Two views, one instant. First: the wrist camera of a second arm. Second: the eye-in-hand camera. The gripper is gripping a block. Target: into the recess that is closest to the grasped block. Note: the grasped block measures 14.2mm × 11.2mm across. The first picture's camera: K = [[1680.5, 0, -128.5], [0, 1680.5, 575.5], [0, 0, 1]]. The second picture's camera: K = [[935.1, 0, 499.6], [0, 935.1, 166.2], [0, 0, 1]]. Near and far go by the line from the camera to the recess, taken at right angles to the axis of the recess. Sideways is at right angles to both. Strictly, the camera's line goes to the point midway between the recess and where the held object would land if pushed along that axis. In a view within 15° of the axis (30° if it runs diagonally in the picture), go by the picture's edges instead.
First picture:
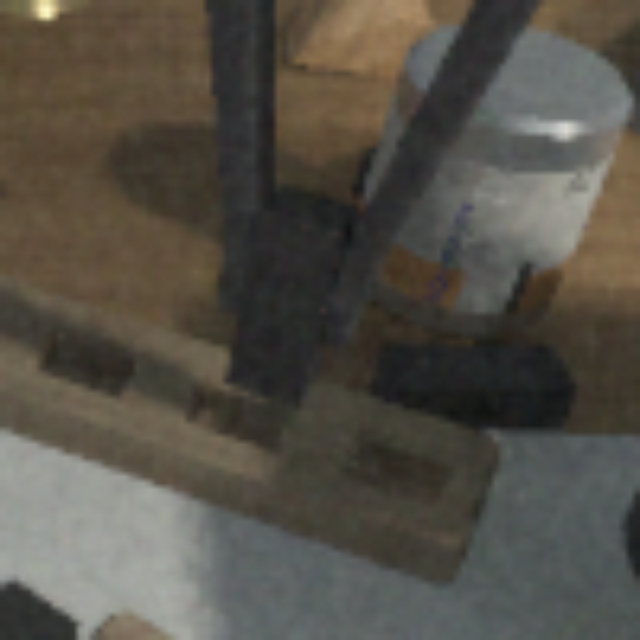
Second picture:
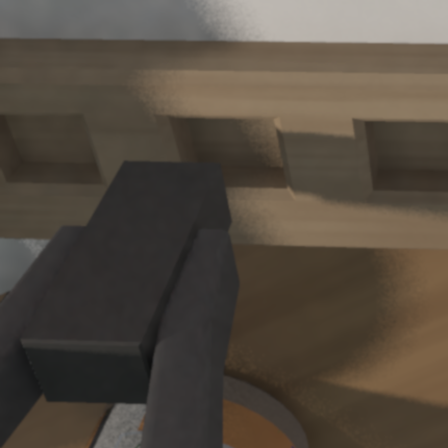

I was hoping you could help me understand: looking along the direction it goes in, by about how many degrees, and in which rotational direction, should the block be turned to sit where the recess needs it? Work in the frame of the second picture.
2° counterclockwise
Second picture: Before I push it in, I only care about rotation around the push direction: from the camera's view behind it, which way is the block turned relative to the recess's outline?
Clockwise
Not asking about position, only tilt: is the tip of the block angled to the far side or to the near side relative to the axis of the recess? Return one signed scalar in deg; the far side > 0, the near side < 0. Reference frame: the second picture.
+1
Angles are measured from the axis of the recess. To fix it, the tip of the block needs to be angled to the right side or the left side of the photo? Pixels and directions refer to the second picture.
It needs to be angled to the right side.
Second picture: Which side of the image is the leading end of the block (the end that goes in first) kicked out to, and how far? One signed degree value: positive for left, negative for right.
2°
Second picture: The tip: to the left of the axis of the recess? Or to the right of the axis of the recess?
left
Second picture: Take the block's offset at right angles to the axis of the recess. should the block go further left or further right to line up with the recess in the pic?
further right
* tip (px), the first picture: [270, 381]
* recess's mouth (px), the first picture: [240, 412]
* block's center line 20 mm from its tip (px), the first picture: [292, 288]
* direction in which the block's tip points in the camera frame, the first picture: [-0.03, 0.73, 0.68]
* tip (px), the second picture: [179, 190]
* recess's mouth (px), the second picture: [226, 159]
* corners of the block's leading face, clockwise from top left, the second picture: [124, 159], [220, 161], [232, 219], [141, 217]
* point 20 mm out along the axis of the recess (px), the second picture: [185, 242]
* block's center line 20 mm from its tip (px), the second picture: [135, 282]
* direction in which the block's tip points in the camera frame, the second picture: [0.02, -0.60, 0.80]
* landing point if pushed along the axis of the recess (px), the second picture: [200, 152]
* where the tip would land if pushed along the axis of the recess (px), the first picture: [258, 422]
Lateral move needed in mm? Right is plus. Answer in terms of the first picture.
-3.8 mm
